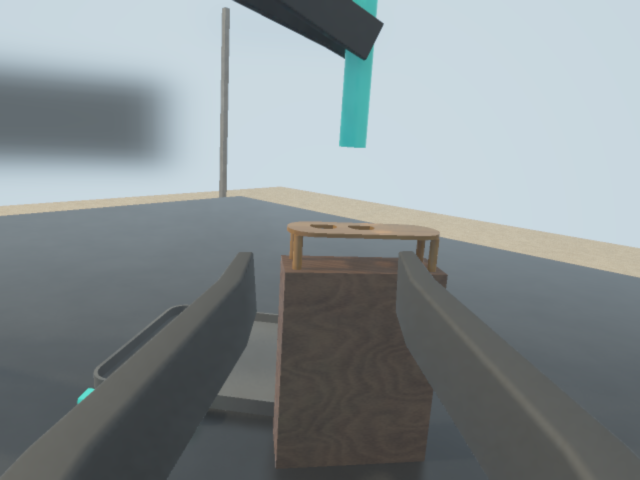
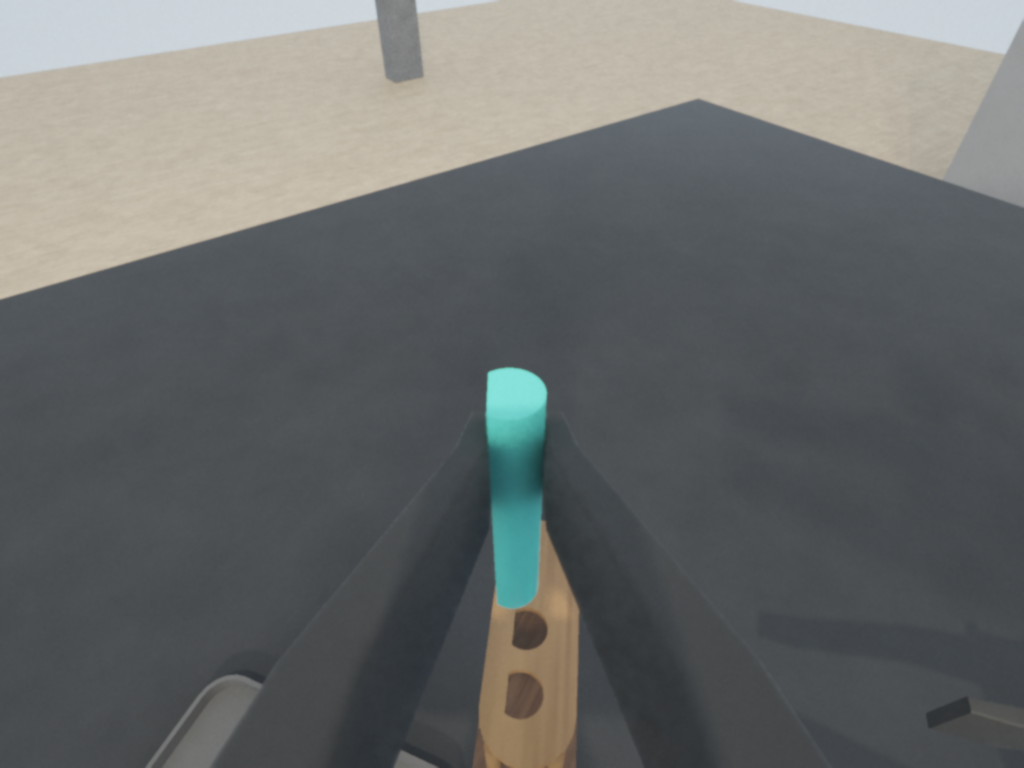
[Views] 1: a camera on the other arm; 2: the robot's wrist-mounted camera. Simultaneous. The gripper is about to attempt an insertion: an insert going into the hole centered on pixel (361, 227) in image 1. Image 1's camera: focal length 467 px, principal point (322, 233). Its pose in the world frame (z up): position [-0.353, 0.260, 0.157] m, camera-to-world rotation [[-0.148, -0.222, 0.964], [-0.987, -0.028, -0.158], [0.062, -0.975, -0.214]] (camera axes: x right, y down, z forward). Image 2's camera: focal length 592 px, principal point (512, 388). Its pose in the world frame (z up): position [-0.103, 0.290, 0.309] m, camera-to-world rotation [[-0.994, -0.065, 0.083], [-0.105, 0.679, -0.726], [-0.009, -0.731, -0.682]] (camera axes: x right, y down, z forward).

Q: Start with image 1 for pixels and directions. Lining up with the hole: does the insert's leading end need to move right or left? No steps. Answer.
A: right

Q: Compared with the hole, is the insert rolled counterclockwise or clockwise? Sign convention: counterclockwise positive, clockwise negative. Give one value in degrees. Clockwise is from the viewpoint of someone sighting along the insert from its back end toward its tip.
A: 6

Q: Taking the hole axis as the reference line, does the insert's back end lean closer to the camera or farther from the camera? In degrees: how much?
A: 0°

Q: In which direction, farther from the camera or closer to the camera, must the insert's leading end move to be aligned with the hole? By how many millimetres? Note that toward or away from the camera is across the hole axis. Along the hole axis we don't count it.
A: closer, 2 mm

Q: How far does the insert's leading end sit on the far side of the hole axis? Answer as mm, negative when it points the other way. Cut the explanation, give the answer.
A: 2

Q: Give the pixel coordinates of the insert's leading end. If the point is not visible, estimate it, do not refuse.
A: (352, 147)

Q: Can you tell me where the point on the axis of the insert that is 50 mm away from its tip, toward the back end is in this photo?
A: (359, 52)

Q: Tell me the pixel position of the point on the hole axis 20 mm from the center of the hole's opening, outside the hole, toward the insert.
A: (364, 192)

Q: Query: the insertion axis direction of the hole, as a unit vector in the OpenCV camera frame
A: [-0.06, 0.97, 0.21]

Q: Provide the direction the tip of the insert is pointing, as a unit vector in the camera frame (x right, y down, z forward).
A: [-0.06, 0.97, 0.21]

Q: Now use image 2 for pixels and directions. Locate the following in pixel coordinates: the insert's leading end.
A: (512, 583)

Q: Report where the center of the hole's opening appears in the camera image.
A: (526, 628)

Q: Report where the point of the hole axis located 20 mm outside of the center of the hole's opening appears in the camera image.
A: (526, 600)

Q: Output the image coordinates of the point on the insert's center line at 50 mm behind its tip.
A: (510, 476)

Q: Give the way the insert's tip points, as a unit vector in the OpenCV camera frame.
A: [0.01, 0.73, 0.68]

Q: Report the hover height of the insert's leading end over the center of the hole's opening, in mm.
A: 45 mm

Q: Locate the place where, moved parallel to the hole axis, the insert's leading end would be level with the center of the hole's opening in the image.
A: (513, 649)

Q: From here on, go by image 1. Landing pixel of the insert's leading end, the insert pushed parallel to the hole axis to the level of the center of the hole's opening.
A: (346, 225)

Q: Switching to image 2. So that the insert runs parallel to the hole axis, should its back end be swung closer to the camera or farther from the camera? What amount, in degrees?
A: 0°
